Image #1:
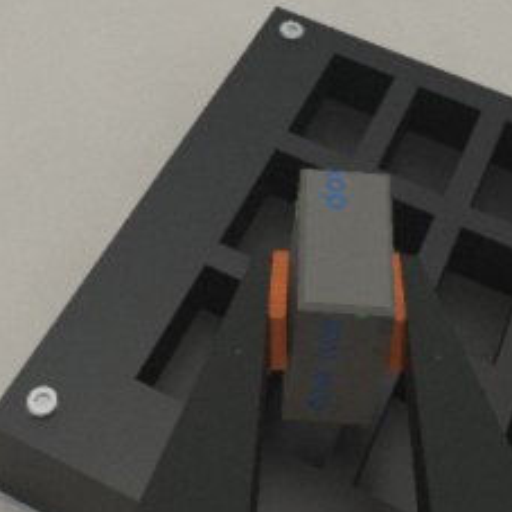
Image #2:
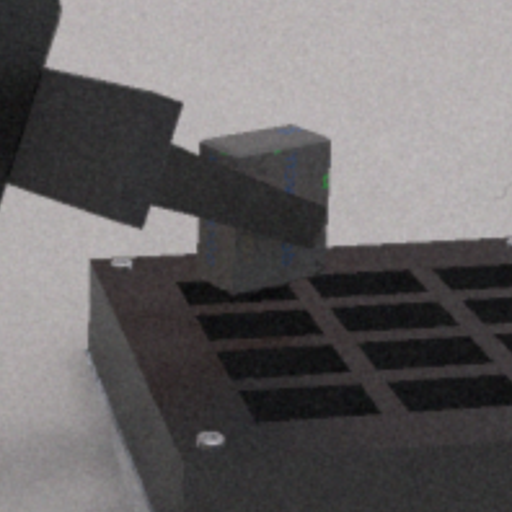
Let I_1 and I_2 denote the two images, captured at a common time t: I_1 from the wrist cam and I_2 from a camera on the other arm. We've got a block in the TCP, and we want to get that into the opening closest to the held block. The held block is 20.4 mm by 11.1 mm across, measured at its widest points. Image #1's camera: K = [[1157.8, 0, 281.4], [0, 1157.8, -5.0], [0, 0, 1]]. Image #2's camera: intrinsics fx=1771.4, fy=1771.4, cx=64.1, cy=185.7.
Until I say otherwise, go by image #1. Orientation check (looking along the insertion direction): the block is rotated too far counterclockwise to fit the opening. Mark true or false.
True
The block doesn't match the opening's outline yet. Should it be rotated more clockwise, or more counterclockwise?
It should be rotated more clockwise.
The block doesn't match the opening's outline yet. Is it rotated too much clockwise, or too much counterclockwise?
It's rotated too much counterclockwise.
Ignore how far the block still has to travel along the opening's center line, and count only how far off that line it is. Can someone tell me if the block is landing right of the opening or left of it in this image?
It's landing right of it.
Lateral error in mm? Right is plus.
1 mm
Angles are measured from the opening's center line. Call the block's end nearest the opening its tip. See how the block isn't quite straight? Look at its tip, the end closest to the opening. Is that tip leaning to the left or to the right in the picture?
Right
